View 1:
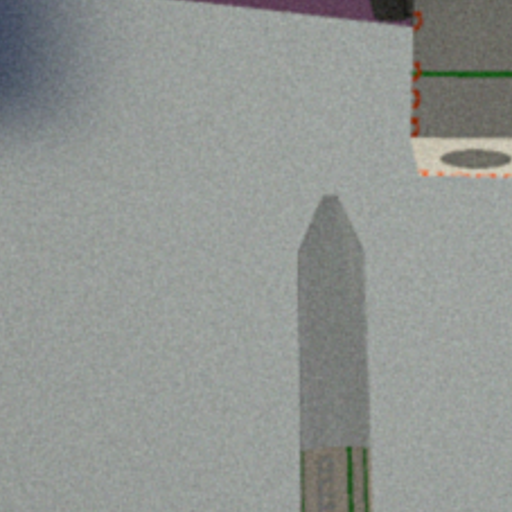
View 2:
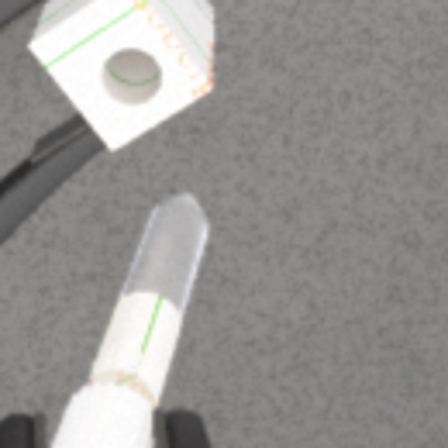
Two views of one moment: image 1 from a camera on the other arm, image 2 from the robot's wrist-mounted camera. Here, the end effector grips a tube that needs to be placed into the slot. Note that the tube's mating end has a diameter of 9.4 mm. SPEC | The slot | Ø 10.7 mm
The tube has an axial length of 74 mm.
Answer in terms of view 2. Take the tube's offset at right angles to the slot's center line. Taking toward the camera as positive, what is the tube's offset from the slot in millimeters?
-18 mm

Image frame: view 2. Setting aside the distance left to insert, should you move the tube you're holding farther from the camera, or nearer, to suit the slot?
Nearer

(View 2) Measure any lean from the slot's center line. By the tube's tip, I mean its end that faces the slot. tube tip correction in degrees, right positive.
-7

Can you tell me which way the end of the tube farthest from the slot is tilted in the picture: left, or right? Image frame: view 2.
Left
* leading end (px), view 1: (329, 197)
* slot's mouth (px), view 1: (476, 159)
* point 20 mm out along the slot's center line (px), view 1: (474, 293)
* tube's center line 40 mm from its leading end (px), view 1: (336, 480)
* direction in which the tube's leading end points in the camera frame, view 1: [-0.06, -0.94, 0.34]
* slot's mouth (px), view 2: (131, 77)
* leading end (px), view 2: (187, 199)
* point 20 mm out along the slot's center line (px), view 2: (122, 130)
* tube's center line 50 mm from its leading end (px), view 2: (126, 378)
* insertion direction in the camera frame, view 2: [0.08, -0.41, 0.91]
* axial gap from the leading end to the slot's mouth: 7 mm
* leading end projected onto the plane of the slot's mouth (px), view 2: (188, 180)
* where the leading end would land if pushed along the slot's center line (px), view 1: (331, 152)
